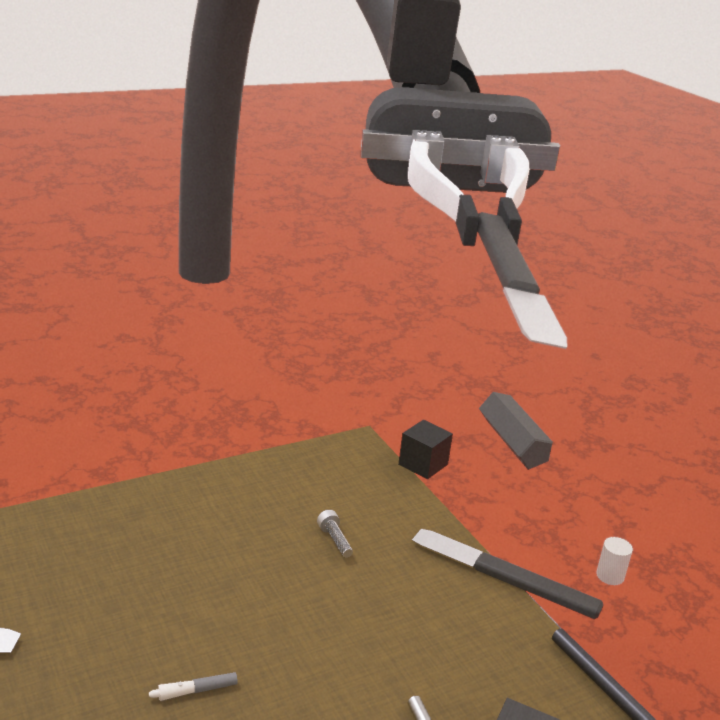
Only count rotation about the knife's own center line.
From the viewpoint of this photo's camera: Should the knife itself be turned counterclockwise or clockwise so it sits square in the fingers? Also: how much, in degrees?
9.7° counterclockwise
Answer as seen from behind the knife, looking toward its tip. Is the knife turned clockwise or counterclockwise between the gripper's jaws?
counterclockwise
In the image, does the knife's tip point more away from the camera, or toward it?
toward
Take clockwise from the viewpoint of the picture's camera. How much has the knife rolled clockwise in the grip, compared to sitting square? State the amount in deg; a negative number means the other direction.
9.7
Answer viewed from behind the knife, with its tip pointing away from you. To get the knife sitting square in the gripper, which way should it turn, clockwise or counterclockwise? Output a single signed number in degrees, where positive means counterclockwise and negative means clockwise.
-9.7
